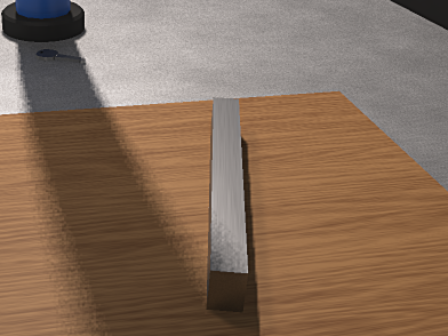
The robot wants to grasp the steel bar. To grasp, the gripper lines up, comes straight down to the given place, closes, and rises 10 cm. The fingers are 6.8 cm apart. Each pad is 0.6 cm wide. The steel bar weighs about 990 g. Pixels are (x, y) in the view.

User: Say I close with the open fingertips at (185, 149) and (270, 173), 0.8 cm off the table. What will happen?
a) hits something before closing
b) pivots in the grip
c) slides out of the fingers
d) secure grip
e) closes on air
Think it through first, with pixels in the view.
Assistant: Way in: clear.
The fingers overlap it by 2.0 cm from their tips.
Width at the pads: 2.3 cm
Once gripped, the pads press on it about 25° from head-on.
Weight: about 990 g
Center of mass: (225, 185), 4.7 cm horizontally from the middle of where it's gripped
That's more twist than the pads can resist.
Answer: b
